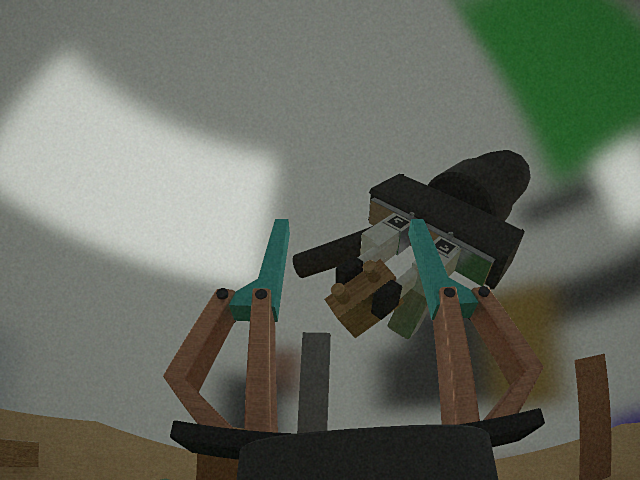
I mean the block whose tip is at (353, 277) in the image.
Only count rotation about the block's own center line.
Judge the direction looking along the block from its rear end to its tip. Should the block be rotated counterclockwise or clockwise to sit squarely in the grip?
Clockwise

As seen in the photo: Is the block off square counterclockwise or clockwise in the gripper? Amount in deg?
Clockwise, 16°
